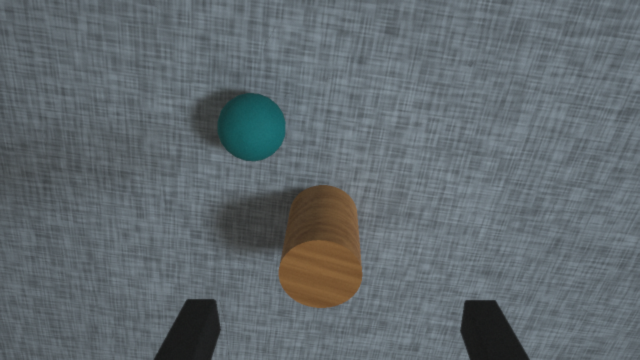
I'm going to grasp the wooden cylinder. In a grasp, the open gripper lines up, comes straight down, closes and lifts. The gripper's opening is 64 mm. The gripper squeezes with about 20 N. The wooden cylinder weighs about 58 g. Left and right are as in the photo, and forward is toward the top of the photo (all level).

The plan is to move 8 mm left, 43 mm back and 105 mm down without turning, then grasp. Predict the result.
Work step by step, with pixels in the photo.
Open fingertips: (260, 235) and (384, 234)
Their height above the table: 58 mm
Way in: clear.
The fingers overlap it by 5 mm from their tips.
They meet a corner or a slope.
That's too steep for friction to hold.
Answer: It slips out as the fingers close.

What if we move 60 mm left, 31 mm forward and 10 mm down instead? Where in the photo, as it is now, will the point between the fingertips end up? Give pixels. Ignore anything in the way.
(104, 190)

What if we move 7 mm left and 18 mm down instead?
(315, 273)

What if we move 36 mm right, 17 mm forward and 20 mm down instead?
(466, 222)

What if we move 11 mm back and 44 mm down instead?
(337, 253)

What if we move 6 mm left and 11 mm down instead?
(317, 287)

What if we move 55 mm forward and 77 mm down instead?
(340, 50)
